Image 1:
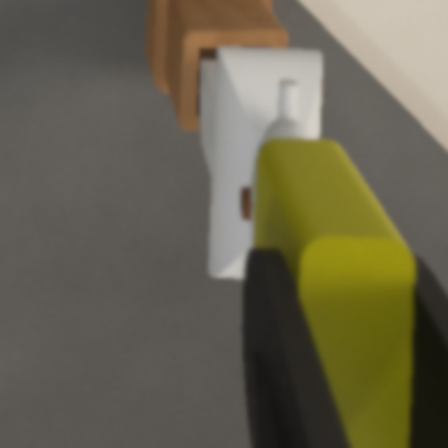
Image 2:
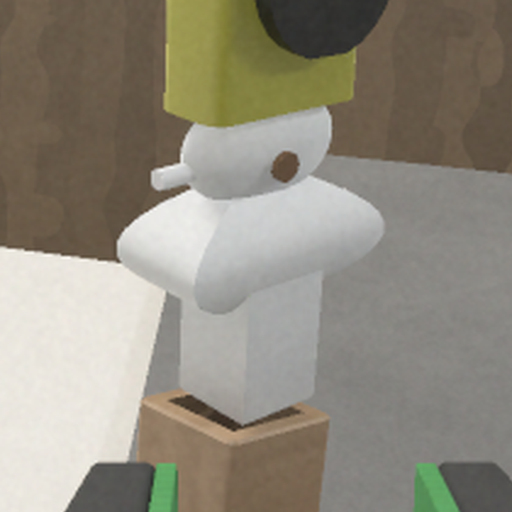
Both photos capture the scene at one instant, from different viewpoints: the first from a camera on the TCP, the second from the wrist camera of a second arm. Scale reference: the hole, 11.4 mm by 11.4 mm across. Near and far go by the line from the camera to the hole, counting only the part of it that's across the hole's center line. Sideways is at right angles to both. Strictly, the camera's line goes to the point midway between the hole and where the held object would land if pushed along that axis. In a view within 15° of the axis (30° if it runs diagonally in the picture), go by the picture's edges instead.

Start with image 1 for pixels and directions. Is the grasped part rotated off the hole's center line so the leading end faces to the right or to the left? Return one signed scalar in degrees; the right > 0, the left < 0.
1
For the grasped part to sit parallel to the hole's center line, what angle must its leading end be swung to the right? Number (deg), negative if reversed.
-1
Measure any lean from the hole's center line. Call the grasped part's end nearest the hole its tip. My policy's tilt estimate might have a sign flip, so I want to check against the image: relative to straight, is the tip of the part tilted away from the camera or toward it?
The tip is tilted away from the camera.
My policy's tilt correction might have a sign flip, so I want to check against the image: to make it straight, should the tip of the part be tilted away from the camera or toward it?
The tip should be tilted toward the camera.
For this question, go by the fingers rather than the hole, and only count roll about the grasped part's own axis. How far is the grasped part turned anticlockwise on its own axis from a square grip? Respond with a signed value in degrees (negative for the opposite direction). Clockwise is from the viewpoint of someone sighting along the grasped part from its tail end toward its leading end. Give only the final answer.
-1
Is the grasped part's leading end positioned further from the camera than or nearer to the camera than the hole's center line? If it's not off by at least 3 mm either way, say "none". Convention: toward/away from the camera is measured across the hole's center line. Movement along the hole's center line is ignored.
none
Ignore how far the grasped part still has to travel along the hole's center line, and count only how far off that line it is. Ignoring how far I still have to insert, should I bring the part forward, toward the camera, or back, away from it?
I should bring it forward.
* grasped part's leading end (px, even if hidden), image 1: (235, 96)
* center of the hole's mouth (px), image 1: (234, 81)
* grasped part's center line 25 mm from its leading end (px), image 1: (275, 185)
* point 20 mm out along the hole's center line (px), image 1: (275, 166)
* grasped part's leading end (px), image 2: (246, 393)
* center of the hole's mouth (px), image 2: (235, 406)
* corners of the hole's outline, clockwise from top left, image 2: (166, 400), (237, 383), (304, 412), (233, 431)
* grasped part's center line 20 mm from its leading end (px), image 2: (254, 233)
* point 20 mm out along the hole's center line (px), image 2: (250, 237)
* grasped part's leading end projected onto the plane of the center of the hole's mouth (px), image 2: (245, 403)
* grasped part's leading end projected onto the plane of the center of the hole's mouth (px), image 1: (233, 91)
